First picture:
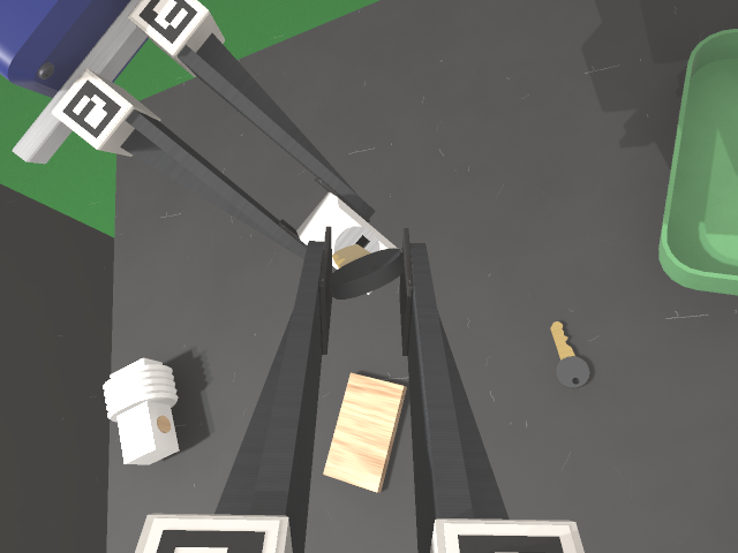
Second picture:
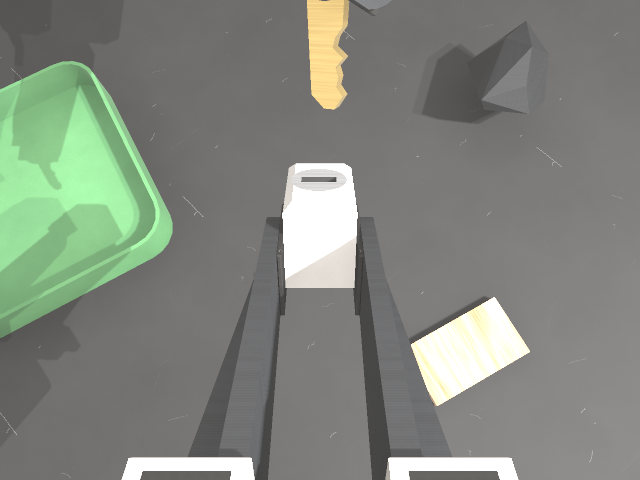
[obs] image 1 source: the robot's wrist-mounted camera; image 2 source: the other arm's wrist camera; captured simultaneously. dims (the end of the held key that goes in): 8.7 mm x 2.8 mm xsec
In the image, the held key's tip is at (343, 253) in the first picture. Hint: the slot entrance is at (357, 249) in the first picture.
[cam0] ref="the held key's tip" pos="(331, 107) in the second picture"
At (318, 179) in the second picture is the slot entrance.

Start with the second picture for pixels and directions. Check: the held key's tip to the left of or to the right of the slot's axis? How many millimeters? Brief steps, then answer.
Tip at (331, 107), slot at (318, 179)
Gap along the axis ≈ 21.0 mm
Pushed straight in, it lands at (330, 190)
Its miss has a component of 11.8 px to the right
Scale that way ≈ 3.9 px/mm
Offset = 11.8 / 3.9 = 3.0 mm
Final answer: right, 3.0 mm
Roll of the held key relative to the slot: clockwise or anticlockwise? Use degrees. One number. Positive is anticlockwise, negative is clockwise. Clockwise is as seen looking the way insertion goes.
-26
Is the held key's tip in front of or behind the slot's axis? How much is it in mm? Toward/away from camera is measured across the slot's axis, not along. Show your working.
The second picture: tip at (331, 107), slot at (318, 179)
The first picture: tip at (343, 253), slot at (357, 249)
Let g be the gap along the axis, d the offset away from the second picture's camera, and s the offset to the right in the second picture
s ≈ 3.0 mm
In the second picture it looks 16.5 mm out along the axis: 0.92 g + 0.39 d = 16.5
In the first picture it looks -1.9 mm out along the axis: 0.23 g + 0.97 d + 0.09 s = -1.9
Solving: g = 21.0 mm, d = -7.2 mm
Final answer: in front, 7.2 mm
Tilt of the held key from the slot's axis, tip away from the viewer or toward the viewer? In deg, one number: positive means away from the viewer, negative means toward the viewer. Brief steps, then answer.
Tip at (331, 107)
20 mm back along its center line: (328, 13)
If it were straight, that would be at (332, 13)
The difference has a component of 0.1 px away from the viewer
At about 0.56 px/mm, that's 0.1 / 0.56 = 0.2 mm
Its back end leans asin(0.2 / 20) = 1° that way, so its tip points toward the viewer
Final answer: -1
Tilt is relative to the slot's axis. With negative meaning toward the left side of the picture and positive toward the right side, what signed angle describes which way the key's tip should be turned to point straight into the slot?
-2°
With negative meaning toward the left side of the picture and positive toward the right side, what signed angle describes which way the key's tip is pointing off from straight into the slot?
+2°
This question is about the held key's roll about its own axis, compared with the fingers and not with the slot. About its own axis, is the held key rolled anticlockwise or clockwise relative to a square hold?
anticlockwise
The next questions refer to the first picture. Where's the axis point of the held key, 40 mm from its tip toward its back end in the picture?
(374, 279)
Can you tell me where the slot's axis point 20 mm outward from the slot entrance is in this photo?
(368, 260)
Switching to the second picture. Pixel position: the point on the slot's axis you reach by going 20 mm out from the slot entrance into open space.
(318, 103)
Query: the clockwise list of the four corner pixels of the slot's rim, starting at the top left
(301, 177), (336, 177), (336, 181), (301, 181)
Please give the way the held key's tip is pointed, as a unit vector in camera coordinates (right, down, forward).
[0.04, 0.87, 0.49]
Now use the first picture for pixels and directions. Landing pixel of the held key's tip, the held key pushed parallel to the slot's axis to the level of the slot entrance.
(333, 242)
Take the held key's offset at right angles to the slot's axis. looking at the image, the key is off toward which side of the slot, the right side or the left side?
the left side
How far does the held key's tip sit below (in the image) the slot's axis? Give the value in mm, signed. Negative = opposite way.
-2.5
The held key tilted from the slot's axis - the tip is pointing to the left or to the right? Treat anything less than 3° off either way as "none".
none
